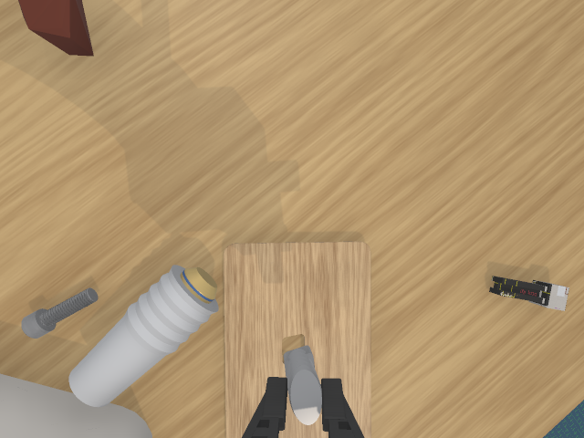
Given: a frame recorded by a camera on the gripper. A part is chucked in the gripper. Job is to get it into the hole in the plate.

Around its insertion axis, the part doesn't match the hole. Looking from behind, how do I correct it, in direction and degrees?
Clockwise by 6°
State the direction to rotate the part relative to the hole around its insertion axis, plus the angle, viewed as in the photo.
clockwise, 6°
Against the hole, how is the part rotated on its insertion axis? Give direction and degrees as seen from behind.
Anticlockwise 6°
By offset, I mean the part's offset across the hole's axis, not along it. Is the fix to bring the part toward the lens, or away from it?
Away from the lens, 14.4 mm.
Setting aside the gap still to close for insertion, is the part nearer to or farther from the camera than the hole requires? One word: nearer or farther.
nearer
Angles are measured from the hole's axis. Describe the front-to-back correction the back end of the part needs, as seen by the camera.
Leaning away from the camera
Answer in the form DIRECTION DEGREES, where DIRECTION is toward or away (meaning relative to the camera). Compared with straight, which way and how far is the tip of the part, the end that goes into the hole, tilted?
away 3
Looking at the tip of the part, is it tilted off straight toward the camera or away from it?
Away
